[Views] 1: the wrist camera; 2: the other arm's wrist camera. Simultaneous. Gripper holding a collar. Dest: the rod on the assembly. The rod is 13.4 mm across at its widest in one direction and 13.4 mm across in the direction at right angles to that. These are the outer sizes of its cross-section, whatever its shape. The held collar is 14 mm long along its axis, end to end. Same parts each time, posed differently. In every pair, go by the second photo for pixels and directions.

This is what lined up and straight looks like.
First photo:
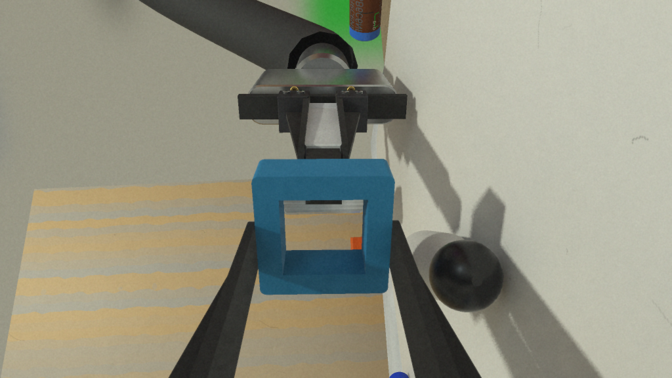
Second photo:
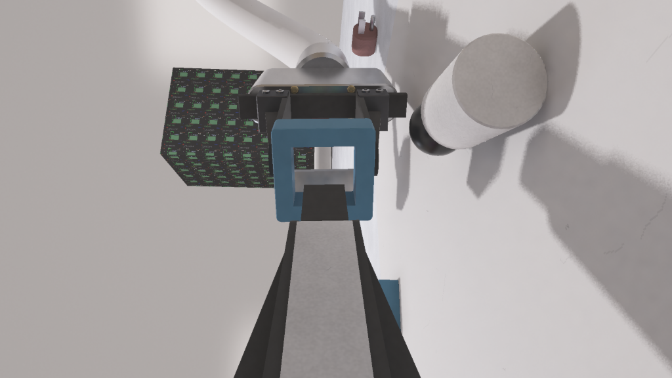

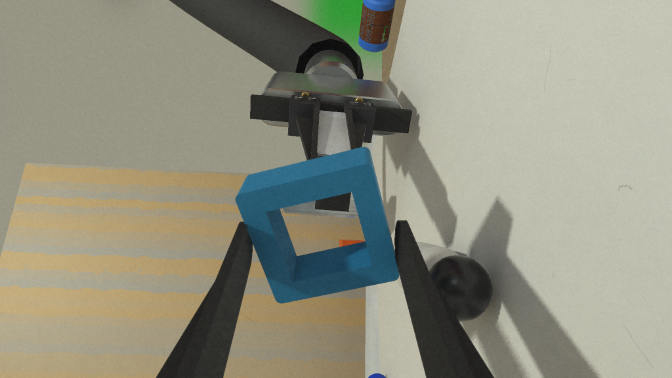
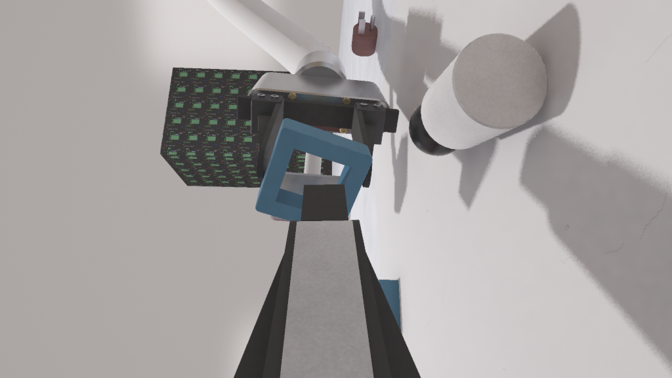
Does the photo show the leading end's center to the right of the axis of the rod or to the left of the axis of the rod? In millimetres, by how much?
4 mm left

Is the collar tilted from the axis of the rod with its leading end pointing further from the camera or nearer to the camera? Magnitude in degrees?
1° further
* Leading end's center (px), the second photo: [313, 184]
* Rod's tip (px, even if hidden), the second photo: [324, 200]

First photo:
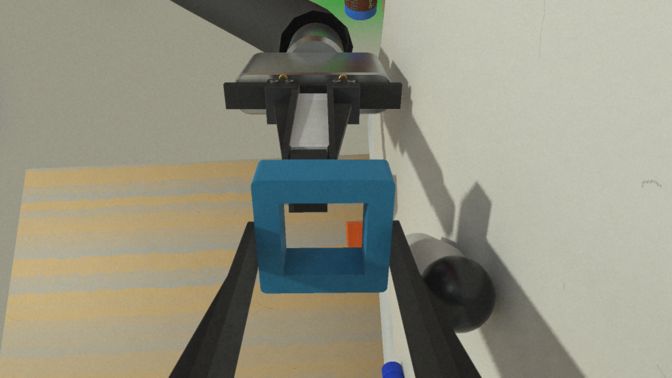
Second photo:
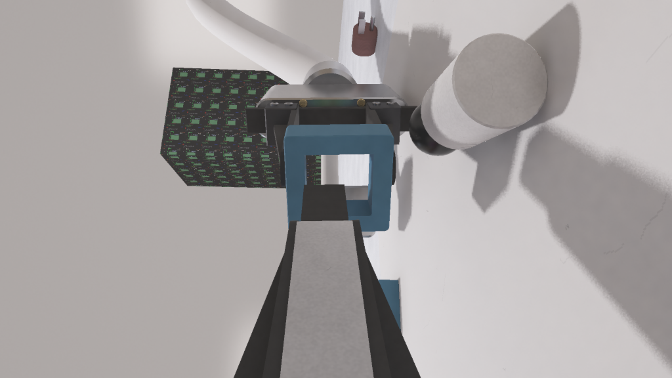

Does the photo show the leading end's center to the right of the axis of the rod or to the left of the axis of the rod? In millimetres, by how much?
5 mm right

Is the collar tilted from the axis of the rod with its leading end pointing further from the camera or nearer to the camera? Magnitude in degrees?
0°
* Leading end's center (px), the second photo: [339, 186]
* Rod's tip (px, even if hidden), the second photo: [324, 200]
